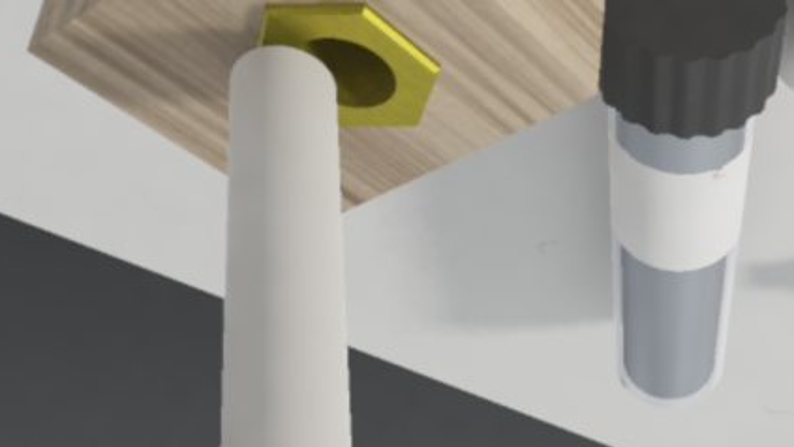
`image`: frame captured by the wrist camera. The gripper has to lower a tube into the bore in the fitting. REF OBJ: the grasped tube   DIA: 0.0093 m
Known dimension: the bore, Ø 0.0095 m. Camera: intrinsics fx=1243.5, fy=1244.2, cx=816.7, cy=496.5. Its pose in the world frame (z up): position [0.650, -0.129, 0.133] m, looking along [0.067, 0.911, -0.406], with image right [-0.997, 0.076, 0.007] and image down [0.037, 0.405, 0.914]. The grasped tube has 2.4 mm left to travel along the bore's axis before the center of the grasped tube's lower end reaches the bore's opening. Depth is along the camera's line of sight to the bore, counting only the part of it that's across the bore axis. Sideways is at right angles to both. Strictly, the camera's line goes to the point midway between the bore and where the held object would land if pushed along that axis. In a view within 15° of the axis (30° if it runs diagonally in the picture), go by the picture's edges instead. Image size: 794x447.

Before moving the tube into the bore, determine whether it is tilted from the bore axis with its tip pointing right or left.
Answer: Left
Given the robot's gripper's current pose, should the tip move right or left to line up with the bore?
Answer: Right
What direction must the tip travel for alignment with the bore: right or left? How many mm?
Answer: Right, 5.0 mm
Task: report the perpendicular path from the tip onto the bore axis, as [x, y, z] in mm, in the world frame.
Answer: [-5.1, 1.3, 0.0]
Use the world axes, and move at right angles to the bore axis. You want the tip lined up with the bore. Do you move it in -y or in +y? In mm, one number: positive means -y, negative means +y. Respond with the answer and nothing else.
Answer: -1.3
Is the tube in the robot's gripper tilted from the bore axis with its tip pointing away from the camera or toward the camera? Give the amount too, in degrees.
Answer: Away, 13°
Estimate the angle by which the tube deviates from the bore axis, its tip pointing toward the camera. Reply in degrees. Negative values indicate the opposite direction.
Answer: -13
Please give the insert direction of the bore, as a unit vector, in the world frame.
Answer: [0.00, 0.00, -1.00]
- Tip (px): [283, 87]
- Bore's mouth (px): [345, 74]
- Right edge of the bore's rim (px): [395, 89]
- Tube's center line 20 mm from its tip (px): [285, 237]
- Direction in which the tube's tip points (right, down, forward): [-0.23, -0.82, 0.52]
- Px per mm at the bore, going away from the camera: 6.8
